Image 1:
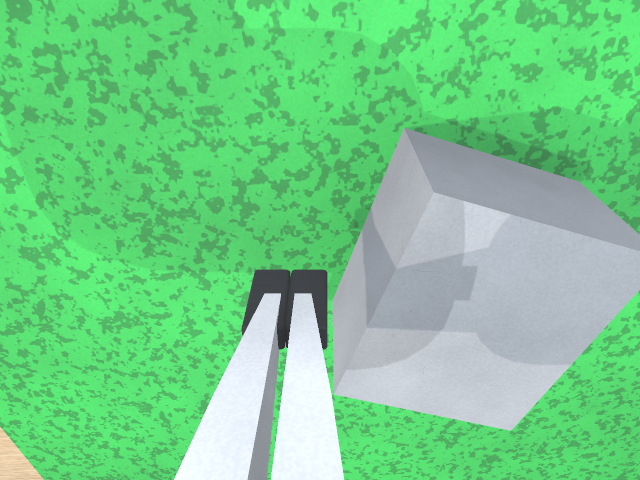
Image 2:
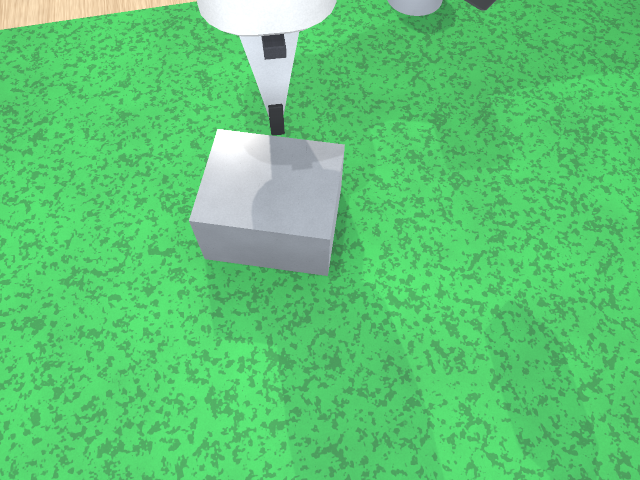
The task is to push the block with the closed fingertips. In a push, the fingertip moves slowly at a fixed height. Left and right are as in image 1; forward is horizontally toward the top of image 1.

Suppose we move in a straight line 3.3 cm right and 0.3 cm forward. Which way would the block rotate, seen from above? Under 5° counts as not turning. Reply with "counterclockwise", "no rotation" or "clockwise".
clockwise
